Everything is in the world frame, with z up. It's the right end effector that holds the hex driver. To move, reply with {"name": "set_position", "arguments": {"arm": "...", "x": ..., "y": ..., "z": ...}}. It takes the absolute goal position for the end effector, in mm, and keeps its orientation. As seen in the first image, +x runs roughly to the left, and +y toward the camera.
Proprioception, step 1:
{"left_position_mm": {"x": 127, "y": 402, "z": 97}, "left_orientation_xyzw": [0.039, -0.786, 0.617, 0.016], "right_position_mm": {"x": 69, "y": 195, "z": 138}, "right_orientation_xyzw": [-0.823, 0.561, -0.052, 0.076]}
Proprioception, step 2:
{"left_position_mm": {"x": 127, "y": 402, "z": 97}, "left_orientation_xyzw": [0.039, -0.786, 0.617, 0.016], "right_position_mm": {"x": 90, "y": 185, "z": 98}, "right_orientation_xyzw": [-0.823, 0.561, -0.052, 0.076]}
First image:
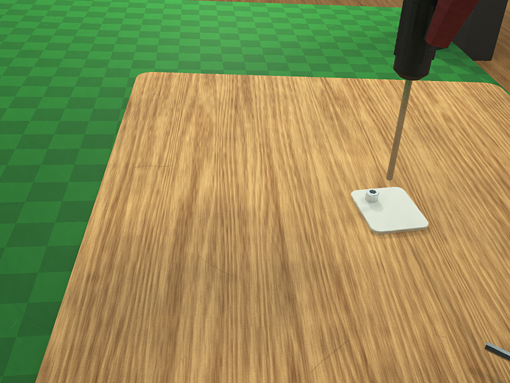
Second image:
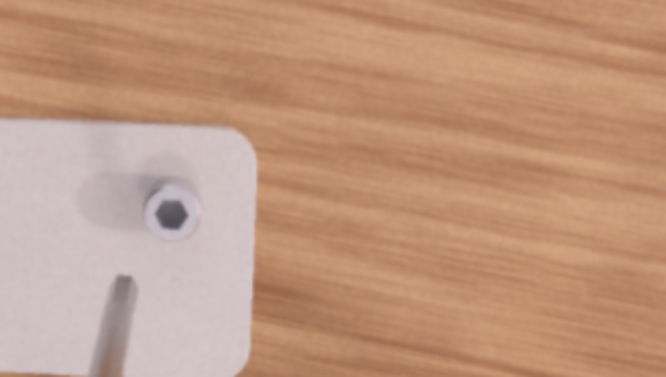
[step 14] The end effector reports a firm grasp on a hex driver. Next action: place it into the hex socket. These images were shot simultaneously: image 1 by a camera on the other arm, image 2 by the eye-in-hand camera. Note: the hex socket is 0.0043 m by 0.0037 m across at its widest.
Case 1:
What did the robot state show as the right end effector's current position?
{"x": 90, "y": 185, "z": 98}

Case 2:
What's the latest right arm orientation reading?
[-0.823, 0.561, -0.052, 0.076]

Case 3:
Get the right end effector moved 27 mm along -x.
{"name": "set_position", "arguments": {"arm": "right", "x": 63, "y": 185, "z": 98}}
